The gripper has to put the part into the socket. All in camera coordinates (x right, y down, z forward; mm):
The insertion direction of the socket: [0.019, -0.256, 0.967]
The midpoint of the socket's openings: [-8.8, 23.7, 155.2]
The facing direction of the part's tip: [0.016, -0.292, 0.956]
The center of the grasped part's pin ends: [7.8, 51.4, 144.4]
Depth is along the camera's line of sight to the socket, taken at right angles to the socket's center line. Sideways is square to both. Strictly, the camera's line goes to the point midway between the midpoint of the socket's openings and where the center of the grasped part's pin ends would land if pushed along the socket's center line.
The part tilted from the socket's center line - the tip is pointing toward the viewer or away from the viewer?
Toward

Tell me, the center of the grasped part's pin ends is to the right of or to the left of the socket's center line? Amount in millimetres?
Right, 18 mm

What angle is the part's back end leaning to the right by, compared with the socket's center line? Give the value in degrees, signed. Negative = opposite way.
0

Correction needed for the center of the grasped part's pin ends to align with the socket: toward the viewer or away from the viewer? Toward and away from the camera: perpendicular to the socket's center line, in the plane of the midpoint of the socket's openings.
Toward
